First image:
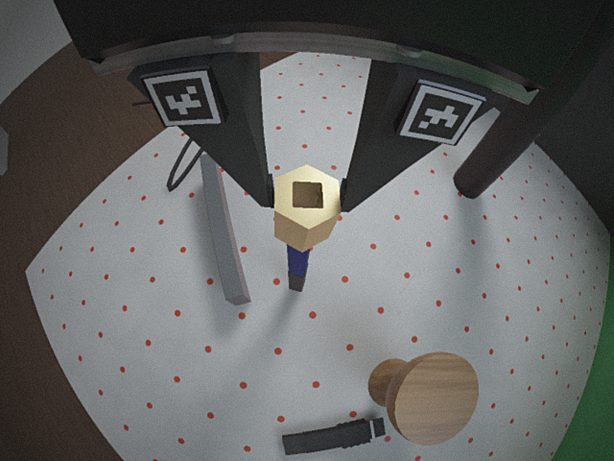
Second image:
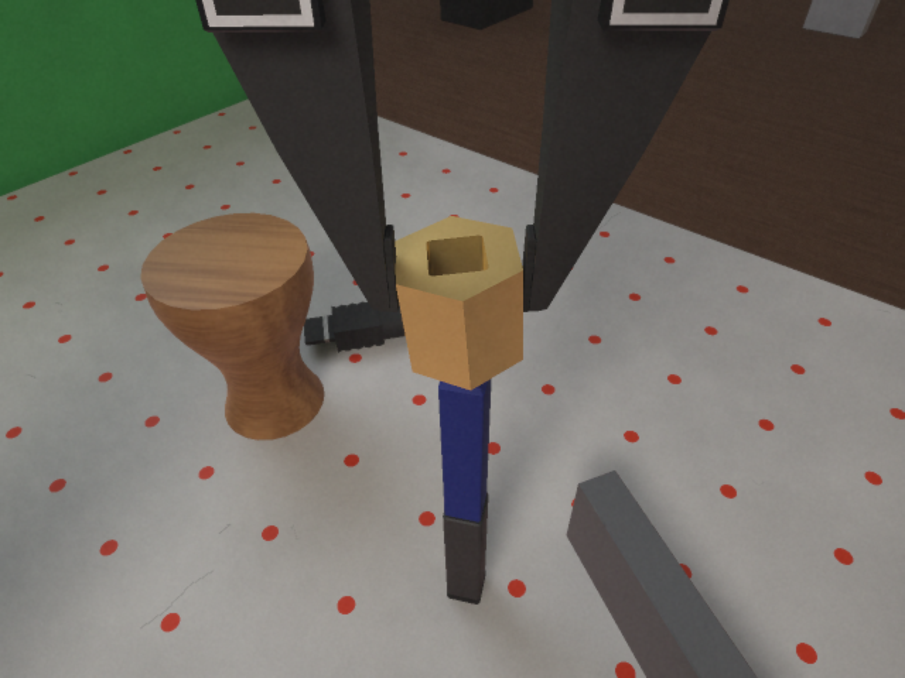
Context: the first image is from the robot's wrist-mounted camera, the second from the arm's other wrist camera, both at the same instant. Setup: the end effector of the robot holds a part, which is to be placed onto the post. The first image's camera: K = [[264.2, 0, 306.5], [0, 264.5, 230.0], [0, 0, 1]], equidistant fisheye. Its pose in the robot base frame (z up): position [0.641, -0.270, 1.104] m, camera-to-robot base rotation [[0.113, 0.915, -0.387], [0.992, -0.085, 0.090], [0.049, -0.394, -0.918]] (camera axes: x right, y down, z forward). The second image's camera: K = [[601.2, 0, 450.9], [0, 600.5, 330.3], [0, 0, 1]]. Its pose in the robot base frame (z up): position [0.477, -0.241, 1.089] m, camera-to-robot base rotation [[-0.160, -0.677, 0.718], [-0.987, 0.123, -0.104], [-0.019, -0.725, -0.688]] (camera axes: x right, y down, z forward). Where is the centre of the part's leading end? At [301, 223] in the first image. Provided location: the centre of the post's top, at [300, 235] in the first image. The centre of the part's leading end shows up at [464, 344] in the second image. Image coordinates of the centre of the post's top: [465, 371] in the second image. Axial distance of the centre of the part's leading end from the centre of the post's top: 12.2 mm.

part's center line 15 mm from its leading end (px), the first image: [304, 209]
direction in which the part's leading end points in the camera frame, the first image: [-0.11, 0.40, 0.91]
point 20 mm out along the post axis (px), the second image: [465, 317]
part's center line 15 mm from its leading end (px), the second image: [460, 300]
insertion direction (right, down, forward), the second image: [0.02, 0.73, 0.69]
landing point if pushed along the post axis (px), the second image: [465, 376]
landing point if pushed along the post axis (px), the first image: [300, 232]
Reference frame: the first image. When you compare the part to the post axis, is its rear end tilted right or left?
right
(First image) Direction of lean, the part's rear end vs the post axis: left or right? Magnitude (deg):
3.6 degrees right
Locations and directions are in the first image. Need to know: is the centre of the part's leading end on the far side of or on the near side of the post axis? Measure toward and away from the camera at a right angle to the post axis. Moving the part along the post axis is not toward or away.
far side
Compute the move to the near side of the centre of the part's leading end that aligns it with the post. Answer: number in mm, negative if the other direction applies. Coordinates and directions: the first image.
2
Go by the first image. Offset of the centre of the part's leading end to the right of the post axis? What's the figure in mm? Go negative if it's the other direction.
0
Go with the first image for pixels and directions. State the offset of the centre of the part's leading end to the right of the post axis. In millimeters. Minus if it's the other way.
0
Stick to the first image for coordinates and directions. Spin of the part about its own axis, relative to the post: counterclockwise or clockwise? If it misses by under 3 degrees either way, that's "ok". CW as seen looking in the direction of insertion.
counterclockwise
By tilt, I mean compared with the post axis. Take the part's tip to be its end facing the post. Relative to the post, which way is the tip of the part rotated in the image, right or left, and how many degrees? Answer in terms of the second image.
Right, 3.6 degrees
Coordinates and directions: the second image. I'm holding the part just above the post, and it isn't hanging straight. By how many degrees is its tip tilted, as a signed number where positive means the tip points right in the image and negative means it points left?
3.6°
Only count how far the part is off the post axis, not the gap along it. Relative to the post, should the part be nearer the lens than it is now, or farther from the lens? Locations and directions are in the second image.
Farther
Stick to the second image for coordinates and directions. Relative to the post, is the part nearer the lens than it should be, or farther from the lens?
Nearer
